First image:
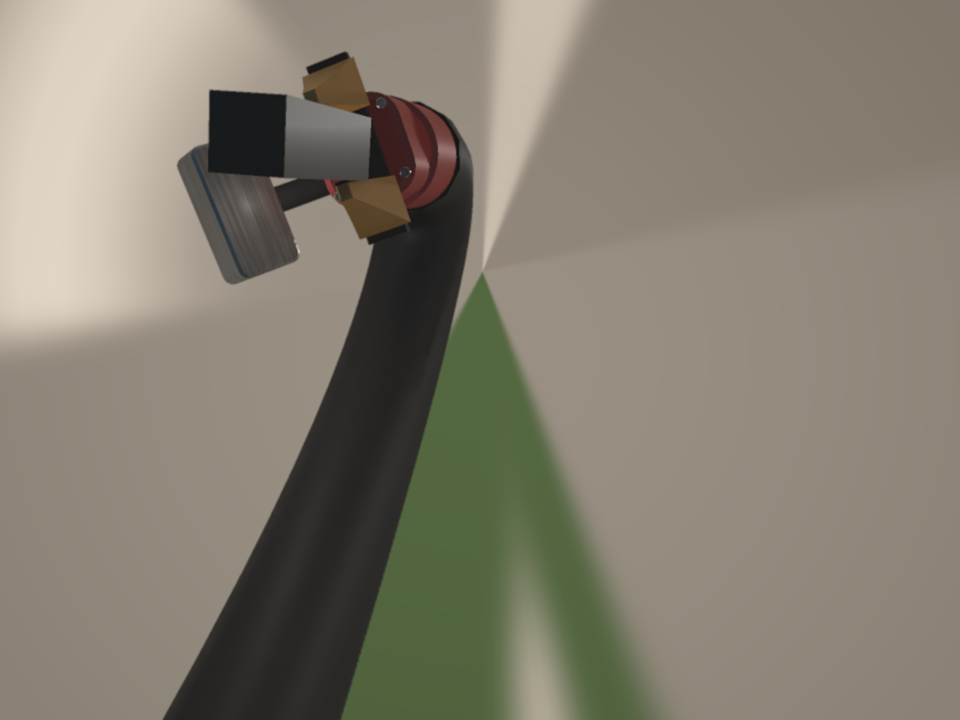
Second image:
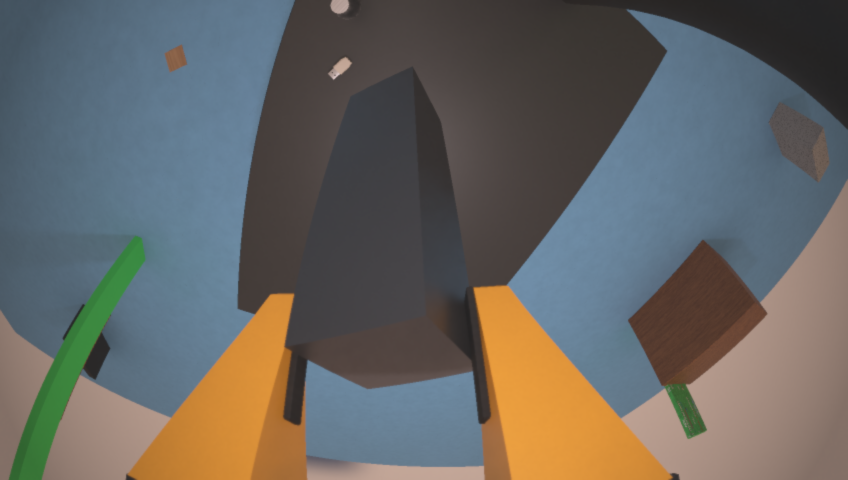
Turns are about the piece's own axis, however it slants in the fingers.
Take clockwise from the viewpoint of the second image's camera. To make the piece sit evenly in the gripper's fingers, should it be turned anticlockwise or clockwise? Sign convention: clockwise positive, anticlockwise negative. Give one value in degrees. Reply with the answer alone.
23
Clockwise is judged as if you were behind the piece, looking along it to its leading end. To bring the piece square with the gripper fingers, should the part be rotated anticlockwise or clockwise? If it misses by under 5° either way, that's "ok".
clockwise
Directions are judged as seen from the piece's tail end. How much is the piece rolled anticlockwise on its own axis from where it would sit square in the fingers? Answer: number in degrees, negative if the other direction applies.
23
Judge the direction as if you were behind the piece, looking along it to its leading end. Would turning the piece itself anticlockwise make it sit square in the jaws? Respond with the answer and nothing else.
no
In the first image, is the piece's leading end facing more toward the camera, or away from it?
toward
